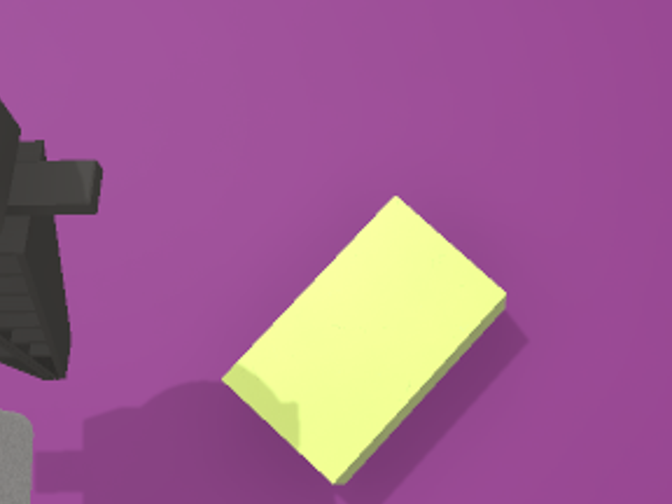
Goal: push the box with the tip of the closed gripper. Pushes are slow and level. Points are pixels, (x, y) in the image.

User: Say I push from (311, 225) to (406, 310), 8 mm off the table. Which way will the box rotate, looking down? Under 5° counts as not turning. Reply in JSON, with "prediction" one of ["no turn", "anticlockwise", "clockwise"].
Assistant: {"prediction": "clockwise"}
